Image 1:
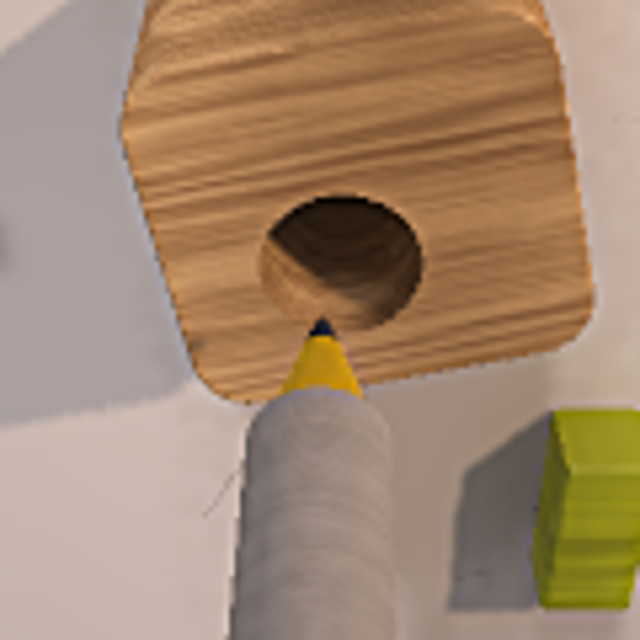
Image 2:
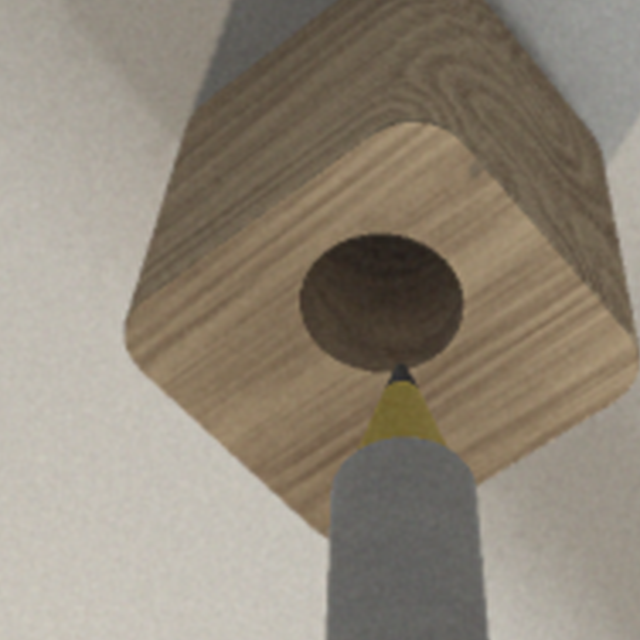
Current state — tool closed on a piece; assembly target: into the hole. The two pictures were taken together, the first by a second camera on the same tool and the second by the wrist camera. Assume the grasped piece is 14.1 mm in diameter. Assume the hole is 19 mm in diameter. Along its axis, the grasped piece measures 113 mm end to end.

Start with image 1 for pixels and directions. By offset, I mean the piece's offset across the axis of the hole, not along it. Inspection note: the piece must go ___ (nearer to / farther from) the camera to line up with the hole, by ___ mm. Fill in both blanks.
Farther from, 1 mm

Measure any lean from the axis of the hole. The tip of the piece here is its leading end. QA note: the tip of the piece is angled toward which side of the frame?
Right

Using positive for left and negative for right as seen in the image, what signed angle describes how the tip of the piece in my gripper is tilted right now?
-1.7°
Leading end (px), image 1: (322, 323)
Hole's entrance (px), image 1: (341, 266)
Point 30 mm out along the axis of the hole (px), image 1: (347, 428)
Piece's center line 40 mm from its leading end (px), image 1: (314, 576)
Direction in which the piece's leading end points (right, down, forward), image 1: [0.02, -0.53, 0.85]
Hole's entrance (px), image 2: (381, 305)
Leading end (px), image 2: (401, 368)
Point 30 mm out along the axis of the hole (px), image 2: (372, 466)
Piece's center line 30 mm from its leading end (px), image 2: (405, 554)
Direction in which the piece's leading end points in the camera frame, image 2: [-0.05, -0.55, 0.83]
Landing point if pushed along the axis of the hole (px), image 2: (403, 304)
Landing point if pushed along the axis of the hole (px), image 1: (321, 259)
